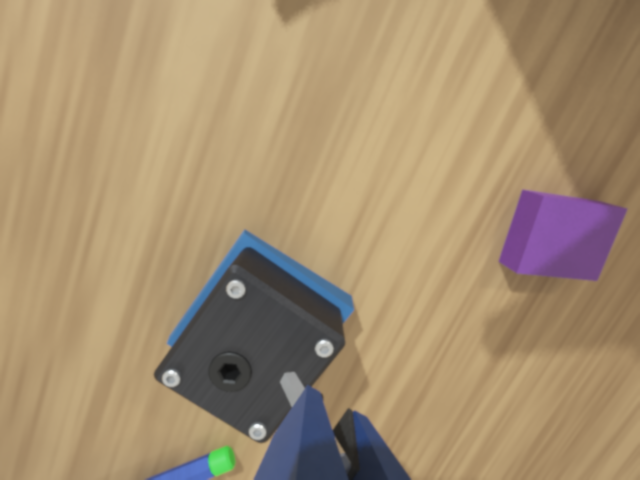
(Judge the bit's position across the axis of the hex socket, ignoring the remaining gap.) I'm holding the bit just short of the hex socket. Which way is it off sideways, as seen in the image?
Right.

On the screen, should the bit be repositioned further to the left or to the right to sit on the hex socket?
It should be repositioned further to the left.

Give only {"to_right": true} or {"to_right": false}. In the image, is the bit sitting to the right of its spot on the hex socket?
{"to_right": true}

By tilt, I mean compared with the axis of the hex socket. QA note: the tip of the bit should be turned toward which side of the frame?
Right

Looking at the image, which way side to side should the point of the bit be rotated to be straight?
Right

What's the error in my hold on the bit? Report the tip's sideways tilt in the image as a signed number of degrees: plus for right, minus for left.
-11°

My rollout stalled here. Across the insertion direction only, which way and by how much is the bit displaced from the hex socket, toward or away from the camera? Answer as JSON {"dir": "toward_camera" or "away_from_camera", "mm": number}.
{"dir": "toward_camera", "mm": 8.4}

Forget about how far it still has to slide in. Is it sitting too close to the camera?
Yes

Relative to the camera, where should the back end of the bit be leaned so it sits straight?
Away from the camera

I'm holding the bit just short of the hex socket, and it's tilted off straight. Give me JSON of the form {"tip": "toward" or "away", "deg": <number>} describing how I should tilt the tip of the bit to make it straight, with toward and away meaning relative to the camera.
{"tip": "toward", "deg": 16}

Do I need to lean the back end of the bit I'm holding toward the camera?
No.
